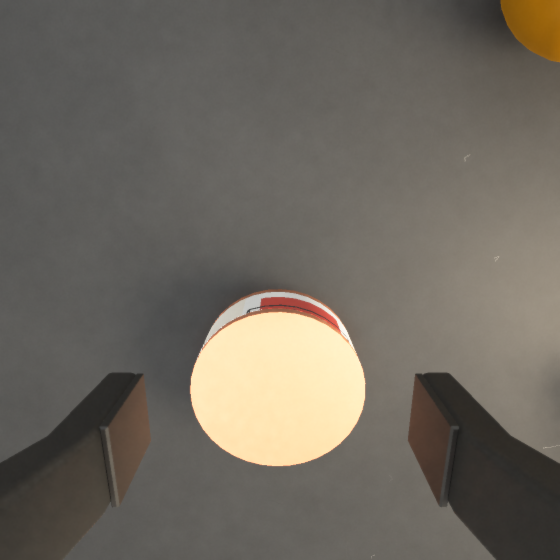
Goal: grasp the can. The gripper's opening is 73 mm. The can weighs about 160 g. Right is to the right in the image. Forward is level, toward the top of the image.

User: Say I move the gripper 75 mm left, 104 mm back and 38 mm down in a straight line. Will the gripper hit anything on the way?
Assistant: No
